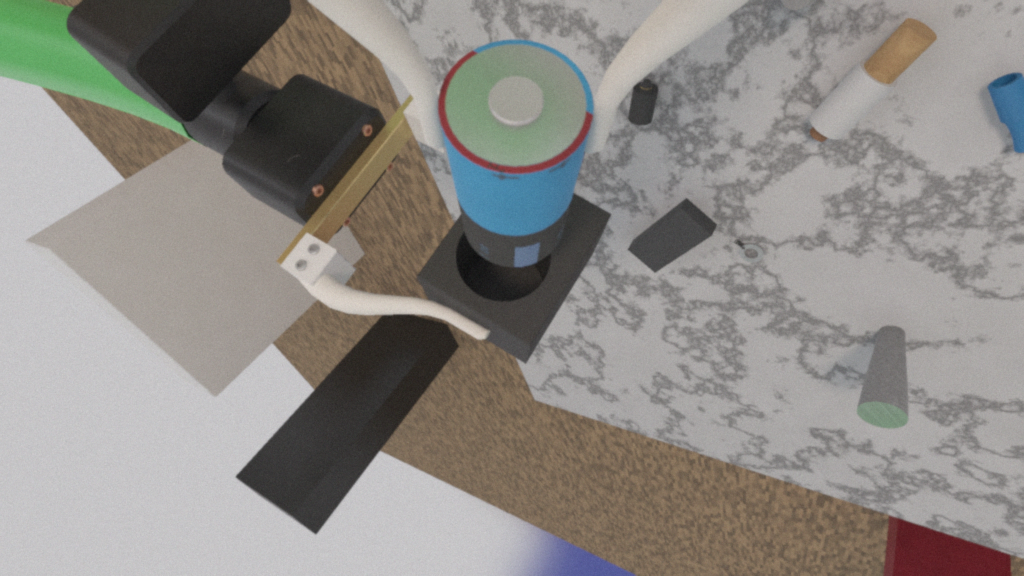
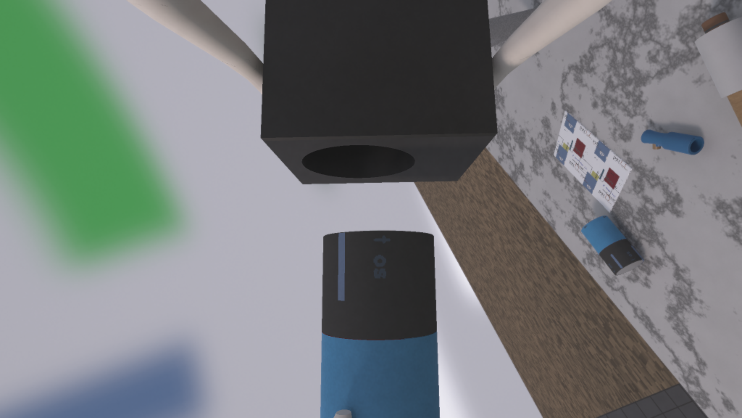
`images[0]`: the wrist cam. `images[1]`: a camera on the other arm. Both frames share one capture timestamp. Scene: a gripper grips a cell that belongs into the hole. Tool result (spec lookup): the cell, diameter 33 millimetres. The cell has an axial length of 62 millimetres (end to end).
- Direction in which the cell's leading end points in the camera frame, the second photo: [-0.01, -0.99, 0.17]
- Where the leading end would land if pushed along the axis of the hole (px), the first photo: [513, 244]
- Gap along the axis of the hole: 22 mm
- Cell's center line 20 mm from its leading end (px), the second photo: [379, 304]
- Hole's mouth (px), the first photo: [503, 255]
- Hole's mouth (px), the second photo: [358, 163]

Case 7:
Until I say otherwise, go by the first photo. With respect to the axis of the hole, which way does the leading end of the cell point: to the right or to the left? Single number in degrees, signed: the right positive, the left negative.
0

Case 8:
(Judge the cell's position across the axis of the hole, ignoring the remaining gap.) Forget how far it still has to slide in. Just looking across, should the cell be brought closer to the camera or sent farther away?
closer

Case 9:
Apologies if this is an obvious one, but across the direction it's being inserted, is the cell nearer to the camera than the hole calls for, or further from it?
further
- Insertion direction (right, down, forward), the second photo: [-0.02, -0.99, 0.17]
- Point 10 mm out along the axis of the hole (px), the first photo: [503, 245]
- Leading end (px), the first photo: [514, 219]
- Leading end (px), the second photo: [378, 235]
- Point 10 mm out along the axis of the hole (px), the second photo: [359, 195]
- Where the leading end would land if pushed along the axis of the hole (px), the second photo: [377, 164]

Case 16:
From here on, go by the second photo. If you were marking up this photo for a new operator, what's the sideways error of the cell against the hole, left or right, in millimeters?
Right, 6 mm

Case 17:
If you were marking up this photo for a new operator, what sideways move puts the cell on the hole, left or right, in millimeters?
Left, 6 mm
